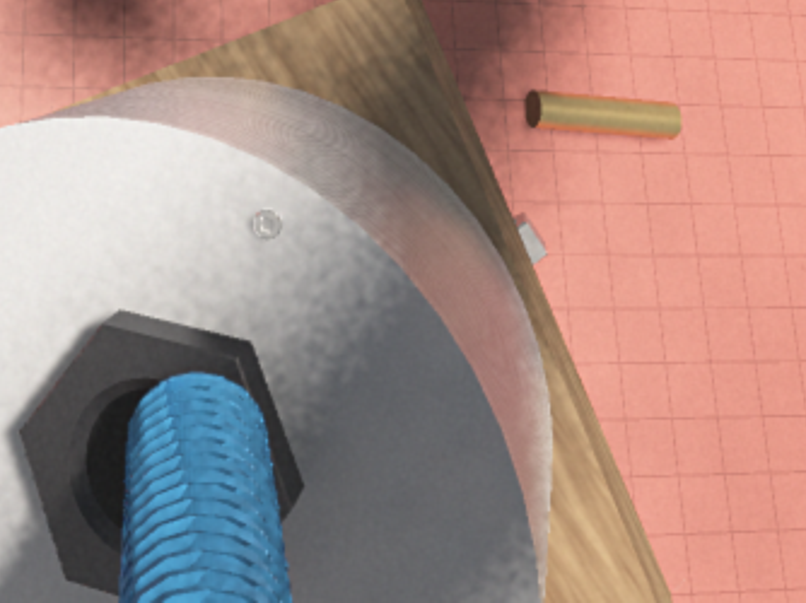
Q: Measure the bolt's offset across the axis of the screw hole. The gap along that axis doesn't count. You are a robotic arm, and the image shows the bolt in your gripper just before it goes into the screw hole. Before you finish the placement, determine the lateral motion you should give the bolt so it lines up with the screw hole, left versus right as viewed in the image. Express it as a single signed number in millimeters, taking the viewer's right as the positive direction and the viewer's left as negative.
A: -8 mm

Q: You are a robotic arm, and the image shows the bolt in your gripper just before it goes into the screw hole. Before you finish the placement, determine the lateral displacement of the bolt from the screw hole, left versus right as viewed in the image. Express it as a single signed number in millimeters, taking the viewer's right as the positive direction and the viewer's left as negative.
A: +8 mm

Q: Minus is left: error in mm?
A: 8 mm

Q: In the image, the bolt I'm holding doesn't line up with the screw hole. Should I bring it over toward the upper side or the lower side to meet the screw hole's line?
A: lower

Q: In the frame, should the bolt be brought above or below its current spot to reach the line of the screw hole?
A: Below

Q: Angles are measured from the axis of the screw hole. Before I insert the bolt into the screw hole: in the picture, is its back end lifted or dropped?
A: Dropped

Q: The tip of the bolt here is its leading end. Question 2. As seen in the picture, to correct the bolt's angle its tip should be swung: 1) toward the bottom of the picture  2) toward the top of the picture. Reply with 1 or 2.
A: 1

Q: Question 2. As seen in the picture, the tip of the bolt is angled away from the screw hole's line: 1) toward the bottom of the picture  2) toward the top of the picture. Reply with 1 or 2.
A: 2

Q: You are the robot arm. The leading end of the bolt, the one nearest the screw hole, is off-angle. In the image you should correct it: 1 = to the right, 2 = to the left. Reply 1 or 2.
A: 1
